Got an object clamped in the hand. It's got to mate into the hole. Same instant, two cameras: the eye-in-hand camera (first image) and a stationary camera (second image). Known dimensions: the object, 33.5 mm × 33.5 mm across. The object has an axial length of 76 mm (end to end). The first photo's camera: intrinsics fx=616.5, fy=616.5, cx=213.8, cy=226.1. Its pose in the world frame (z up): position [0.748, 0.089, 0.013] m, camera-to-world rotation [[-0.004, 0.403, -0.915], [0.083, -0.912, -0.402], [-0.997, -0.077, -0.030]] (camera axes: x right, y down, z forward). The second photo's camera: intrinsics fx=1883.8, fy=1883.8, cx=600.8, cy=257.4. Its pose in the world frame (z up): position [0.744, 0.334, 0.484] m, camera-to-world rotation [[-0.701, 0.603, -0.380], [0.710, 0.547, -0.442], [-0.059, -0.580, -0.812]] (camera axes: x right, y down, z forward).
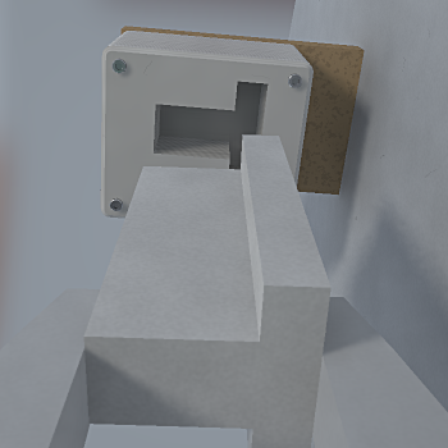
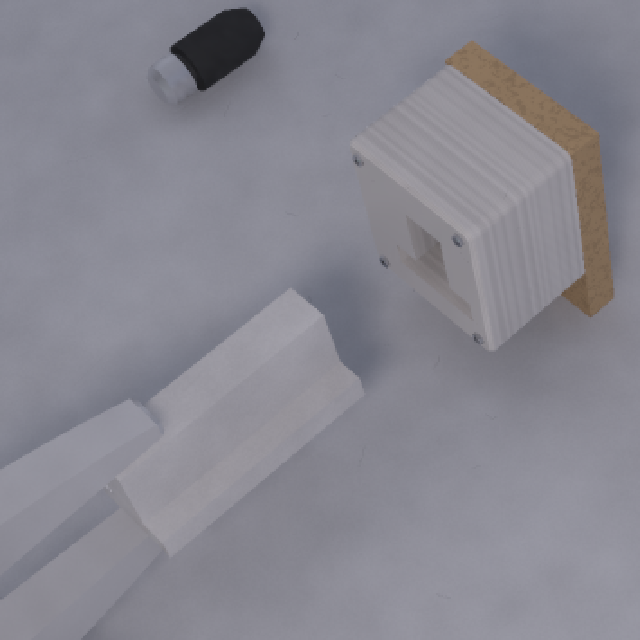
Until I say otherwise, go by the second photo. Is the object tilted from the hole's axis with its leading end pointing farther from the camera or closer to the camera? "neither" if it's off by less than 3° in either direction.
neither

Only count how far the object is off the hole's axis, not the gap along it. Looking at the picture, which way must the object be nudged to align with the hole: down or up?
Down

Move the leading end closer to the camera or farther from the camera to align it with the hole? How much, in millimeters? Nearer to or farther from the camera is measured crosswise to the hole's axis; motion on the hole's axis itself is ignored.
Closer, 4 mm

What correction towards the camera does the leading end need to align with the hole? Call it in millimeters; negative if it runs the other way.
4

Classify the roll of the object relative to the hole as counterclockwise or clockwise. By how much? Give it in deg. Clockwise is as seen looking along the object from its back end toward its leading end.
Counterclockwise, 3°
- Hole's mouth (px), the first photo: (208, 133)
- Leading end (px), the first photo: (208, 197)
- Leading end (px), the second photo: (318, 333)
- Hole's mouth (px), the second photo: (429, 260)
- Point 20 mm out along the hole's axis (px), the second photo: (381, 299)
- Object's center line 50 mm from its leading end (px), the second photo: (190, 438)
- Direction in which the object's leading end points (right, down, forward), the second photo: [0.70, -0.60, 0.38]
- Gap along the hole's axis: 41 mm
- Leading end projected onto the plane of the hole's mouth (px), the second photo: (418, 252)
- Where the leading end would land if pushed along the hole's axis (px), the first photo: (210, 150)

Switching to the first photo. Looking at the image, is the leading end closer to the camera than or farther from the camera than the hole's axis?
Farther

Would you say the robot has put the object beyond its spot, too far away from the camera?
Yes
